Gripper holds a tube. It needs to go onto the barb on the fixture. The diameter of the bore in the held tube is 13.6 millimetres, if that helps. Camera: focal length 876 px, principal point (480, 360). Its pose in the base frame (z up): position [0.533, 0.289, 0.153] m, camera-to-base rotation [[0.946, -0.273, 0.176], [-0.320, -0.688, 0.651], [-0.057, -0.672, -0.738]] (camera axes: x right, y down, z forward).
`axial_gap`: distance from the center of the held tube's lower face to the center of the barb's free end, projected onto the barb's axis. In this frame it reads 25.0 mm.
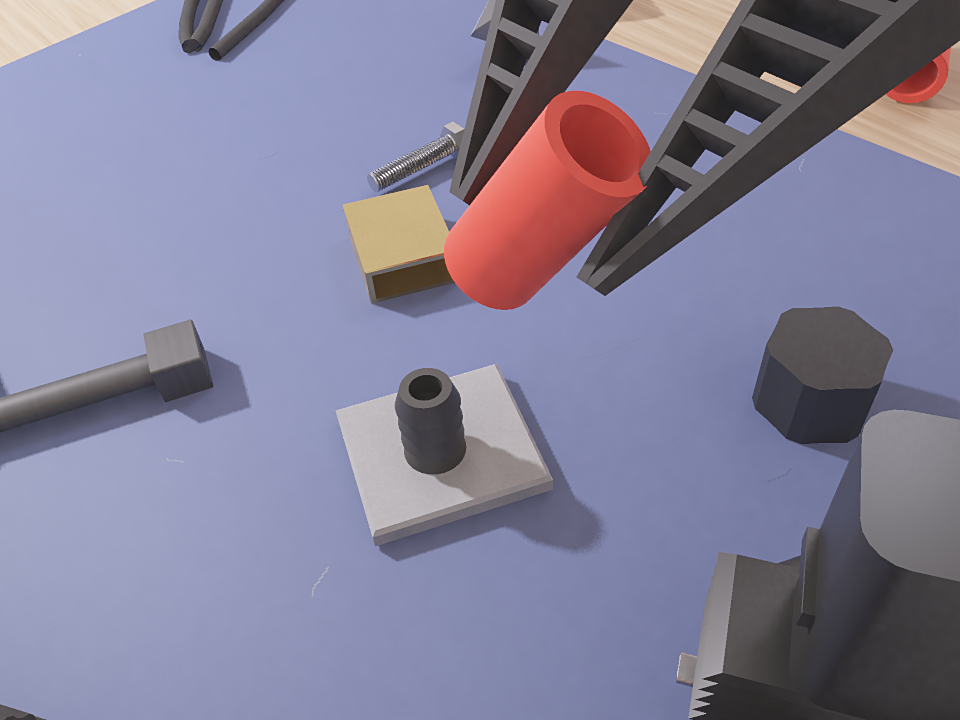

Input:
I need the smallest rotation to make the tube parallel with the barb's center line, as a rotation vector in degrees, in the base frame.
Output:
[-23, -23, 0]
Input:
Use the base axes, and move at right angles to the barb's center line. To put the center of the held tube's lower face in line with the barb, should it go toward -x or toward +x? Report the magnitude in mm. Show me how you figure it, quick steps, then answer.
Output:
Move to the right ≈ -14.6 mm, along [0.97, -0.23, 0.00]
Move away from the viewer ≈ -5.5 mm, along [0.23, 0.97, 0.00]
x: -14.6 × 0.97 + -5.5 × 0.23 = -15.4 mm
So: -x, 15.4 mm
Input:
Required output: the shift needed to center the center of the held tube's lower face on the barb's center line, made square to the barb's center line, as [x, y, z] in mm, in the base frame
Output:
[-15.5, -2.0, 0.0]
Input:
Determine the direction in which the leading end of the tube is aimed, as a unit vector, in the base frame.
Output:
[-0.39, 0.38, -0.84]
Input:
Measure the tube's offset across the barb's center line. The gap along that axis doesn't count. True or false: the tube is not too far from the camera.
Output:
False
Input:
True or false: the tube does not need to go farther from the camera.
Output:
True
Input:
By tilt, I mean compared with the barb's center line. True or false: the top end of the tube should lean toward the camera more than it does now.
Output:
False
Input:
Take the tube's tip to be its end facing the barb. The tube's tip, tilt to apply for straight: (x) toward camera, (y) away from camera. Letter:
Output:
x
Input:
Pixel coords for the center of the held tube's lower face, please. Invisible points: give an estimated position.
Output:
(491, 264)
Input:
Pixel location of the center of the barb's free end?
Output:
(425, 387)
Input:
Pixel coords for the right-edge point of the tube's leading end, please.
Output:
(536, 271)
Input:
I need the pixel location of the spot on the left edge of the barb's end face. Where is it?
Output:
(398, 390)
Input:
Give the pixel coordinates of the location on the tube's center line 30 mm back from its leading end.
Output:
(580, 164)
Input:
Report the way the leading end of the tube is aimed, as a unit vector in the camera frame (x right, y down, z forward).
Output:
[-0.44, 0.41, 0.80]
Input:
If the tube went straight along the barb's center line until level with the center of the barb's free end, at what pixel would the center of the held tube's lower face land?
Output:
(497, 358)
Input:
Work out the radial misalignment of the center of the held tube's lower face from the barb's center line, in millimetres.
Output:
15.6 mm
